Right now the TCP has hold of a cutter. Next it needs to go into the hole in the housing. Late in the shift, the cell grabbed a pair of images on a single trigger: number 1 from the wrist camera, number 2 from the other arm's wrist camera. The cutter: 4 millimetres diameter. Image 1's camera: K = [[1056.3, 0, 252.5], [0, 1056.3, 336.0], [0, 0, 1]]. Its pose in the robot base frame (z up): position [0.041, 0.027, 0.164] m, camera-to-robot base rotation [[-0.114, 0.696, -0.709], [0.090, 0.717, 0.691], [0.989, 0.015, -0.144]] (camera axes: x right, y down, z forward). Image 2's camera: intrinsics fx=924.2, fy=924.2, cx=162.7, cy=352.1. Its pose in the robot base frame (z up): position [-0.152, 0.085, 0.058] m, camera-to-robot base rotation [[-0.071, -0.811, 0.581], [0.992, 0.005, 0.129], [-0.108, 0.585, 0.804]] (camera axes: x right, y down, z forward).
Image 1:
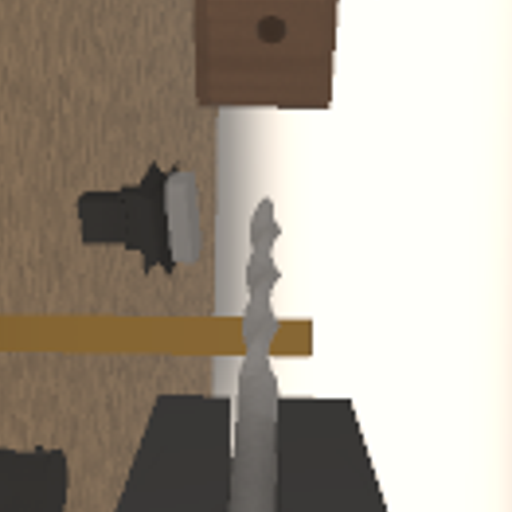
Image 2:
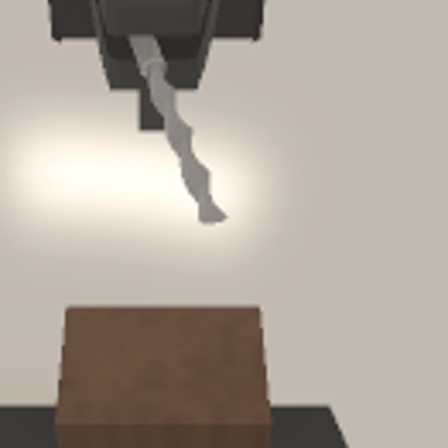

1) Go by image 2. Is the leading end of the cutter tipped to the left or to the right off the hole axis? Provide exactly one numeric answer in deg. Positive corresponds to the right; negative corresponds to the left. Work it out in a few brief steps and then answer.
Leading end at [213, 218]
30 mm back along its center line: [163, 92]
If it were straight, that would be at [206, 92]
The difference has a component of 43.3 px to the left
At about 6.43 px/mm, that's 43.3 / 6.43 = 6.7 mm
Its rear end leans asin(6.7 / 30) = 13° that way, so its leading end points to the right
Answer: 13
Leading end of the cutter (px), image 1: [266, 211]
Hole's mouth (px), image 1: [271, 30]
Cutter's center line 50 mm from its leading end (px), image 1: [253, 487]
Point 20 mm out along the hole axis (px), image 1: [270, 122]
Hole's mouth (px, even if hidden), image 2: [130, 355]
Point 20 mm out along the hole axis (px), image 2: [133, 241]
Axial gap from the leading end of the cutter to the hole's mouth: 24.3 mm
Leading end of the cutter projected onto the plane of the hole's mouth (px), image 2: [220, 354]
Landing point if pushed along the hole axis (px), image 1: [267, 95]
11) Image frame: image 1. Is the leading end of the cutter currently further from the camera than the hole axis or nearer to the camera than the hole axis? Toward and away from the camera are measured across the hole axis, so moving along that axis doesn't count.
Further
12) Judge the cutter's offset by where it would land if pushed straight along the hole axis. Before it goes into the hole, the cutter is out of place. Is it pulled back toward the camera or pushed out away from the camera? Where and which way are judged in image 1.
Pushed out
